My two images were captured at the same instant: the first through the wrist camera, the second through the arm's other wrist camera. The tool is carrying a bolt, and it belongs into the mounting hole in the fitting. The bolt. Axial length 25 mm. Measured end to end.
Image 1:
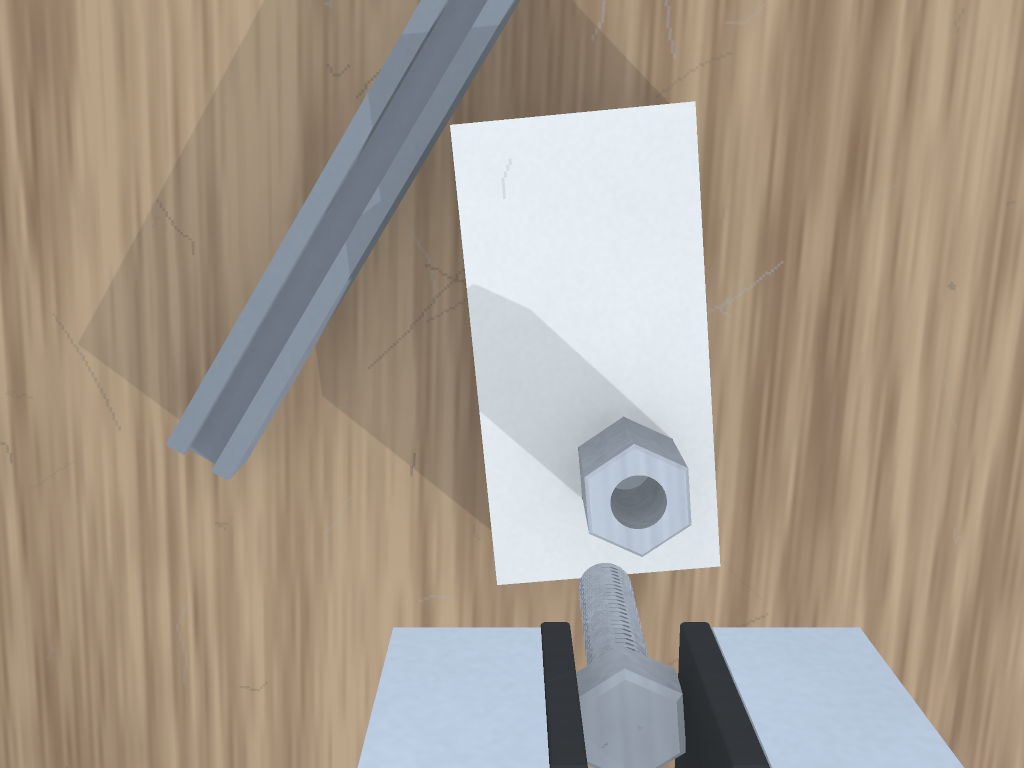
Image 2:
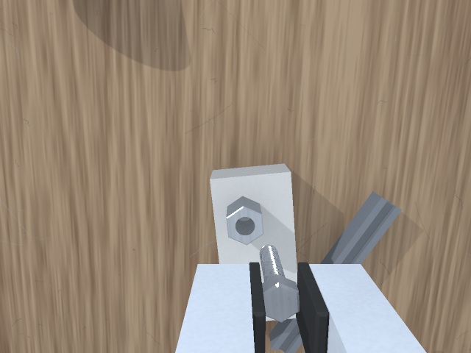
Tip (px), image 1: [604, 586]
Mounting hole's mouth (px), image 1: [638, 502]
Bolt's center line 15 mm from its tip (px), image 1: [617, 662]
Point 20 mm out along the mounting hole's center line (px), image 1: [661, 570]
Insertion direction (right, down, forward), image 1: [0.01, -0.21, 0.98]
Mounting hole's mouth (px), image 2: [245, 226]
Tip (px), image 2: [268, 252]
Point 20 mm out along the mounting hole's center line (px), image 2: [246, 250]
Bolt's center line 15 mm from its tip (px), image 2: [274, 279]
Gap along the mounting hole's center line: 22.6 mm
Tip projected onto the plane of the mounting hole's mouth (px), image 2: [262, 224]
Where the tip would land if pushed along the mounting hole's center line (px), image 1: [588, 507]

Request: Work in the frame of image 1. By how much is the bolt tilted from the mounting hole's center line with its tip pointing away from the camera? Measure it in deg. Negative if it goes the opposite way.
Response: 0
